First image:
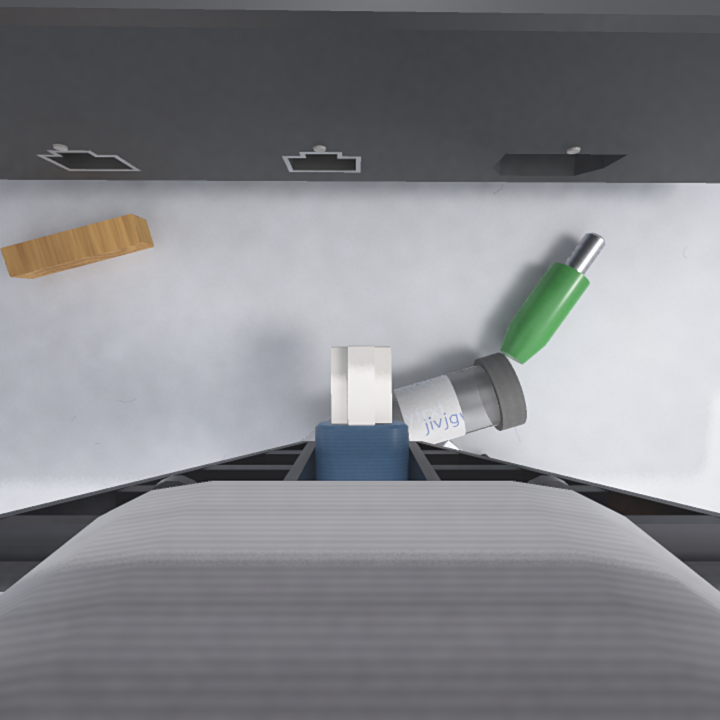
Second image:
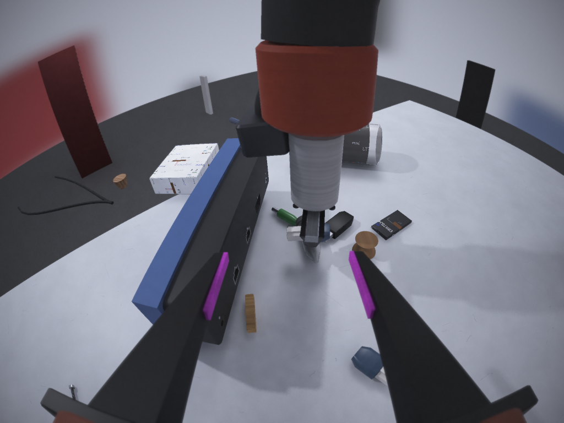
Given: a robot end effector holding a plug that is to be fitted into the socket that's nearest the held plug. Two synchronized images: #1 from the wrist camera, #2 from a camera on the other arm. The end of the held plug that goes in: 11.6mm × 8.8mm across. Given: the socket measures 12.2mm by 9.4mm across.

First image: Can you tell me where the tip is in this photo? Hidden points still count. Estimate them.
(361, 347)
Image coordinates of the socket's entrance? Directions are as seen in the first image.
(323, 164)
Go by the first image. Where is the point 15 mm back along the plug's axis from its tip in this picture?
(361, 422)
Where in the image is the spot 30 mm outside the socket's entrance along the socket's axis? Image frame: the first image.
(324, 325)
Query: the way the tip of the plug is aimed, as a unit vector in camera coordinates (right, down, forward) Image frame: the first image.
[-0.01, -1.00, 0.06]
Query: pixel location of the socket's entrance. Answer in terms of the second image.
(248, 235)
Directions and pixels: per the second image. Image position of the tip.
(287, 234)
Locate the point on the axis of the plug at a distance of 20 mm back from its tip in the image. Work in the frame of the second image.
(310, 232)
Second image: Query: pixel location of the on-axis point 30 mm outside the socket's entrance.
(281, 237)
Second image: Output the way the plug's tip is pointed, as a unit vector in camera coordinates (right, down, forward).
[-0.97, 0.07, 0.24]
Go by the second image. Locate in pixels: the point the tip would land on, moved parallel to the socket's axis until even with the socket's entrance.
(250, 231)
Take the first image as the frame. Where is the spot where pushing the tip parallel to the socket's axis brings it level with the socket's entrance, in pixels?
(361, 168)
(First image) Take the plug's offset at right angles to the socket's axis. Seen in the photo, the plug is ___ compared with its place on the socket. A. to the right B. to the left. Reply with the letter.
A
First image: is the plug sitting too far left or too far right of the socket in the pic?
too far right
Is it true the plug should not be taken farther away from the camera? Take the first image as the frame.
Yes
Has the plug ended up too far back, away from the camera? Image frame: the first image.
Yes
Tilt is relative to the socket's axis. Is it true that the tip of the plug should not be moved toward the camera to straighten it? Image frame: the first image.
No
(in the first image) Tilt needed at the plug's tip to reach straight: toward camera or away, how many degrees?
Toward, 9°
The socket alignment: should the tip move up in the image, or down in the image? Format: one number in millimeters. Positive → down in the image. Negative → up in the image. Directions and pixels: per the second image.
+3.8
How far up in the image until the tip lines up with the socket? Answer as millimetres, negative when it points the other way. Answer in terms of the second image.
-3.8
